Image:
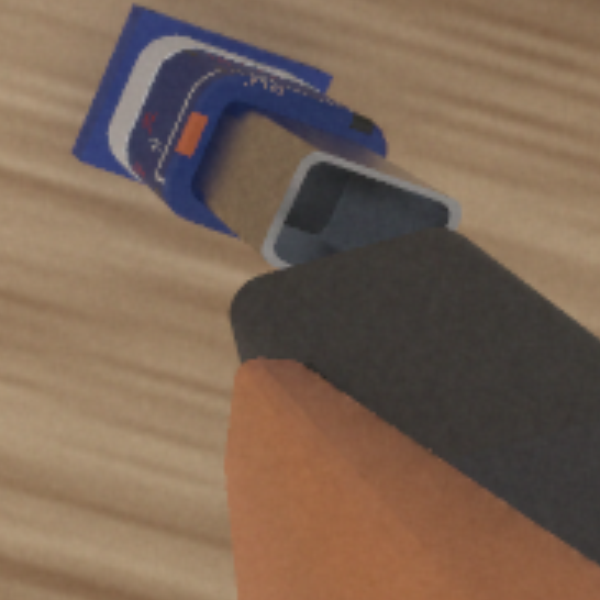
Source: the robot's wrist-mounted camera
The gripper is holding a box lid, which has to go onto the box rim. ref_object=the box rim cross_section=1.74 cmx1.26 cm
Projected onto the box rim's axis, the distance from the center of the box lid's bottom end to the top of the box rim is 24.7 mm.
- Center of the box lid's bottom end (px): (360, 333)
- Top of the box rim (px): (361, 231)
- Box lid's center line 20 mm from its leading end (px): (475, 451)
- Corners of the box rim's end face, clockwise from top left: (307, 146), (468, 203), (414, 315), (255, 259)
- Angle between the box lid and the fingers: 2°
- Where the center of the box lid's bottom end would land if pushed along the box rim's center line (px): (260, 244)
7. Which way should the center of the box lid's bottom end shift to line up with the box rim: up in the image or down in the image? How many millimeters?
1.5 mm up
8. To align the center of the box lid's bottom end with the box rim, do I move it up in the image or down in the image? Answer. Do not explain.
Up
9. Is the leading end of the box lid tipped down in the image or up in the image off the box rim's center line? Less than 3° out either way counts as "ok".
Up
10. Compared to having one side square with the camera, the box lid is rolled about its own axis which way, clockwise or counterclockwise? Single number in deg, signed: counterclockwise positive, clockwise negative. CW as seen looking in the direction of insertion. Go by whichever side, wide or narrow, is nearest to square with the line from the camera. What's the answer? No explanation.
-27
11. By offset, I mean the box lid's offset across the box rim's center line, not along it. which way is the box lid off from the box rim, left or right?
left
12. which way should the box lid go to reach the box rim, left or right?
right
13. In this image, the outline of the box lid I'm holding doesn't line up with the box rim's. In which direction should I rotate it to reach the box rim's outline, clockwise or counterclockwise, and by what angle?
Clockwise, 37°.
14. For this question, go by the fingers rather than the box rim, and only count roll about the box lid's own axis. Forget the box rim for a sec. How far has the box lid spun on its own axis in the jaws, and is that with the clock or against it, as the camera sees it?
19 degrees against the clock
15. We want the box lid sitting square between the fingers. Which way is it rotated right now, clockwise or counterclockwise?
Right now it's rotated counterclockwise, by 19°.
